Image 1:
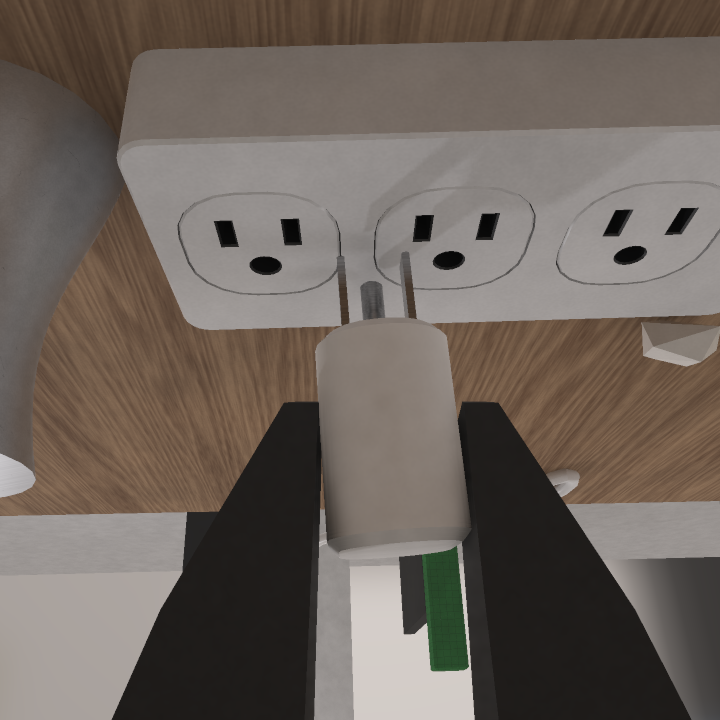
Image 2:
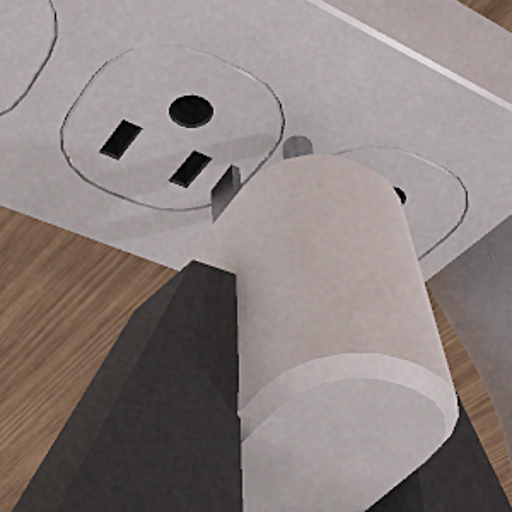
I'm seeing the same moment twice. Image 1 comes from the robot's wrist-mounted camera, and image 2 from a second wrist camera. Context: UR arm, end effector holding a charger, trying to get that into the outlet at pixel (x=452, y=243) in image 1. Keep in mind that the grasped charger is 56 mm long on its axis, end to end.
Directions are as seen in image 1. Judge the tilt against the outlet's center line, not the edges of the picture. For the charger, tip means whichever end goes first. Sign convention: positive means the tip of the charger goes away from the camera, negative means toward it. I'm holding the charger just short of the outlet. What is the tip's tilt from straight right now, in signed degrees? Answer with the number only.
-7.9
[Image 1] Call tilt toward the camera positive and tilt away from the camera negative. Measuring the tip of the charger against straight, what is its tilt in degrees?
+7.9°
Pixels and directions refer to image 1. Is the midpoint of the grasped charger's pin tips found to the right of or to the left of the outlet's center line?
left
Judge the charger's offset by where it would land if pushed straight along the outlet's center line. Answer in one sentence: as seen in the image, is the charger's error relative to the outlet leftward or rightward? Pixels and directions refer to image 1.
Its error is leftward.
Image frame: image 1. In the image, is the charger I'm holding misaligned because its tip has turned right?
No
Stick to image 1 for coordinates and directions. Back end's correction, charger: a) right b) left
b
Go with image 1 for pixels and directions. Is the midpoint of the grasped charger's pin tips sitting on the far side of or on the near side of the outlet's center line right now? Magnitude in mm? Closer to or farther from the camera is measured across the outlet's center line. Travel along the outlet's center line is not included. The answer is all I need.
far side, 2.6 mm
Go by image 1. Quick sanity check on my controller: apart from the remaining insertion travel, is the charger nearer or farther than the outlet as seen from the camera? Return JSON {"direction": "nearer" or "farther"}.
{"direction": "farther"}
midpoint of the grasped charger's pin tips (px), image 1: (371, 272)
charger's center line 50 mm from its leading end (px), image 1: (394, 518)
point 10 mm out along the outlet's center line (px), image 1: (457, 285)
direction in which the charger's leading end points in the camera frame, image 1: [-0.08, -0.94, 0.34]
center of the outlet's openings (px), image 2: (171, 135)
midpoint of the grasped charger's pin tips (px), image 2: (275, 171)
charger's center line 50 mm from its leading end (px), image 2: (312, 427)
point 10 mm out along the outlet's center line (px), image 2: (170, 182)
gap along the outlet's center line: 3.3 mm
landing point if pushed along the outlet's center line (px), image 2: (274, 156)
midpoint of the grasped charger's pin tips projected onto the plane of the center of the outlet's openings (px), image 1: (371, 259)
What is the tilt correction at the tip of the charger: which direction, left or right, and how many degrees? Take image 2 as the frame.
Right, 2.1°
